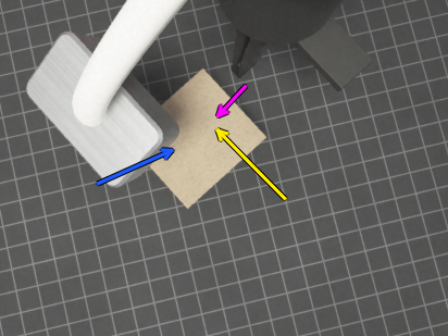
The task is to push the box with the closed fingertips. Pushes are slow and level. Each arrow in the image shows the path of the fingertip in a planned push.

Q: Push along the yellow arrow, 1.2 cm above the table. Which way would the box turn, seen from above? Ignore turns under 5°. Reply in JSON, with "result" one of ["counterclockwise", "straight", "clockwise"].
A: {"result": "counterclockwise"}
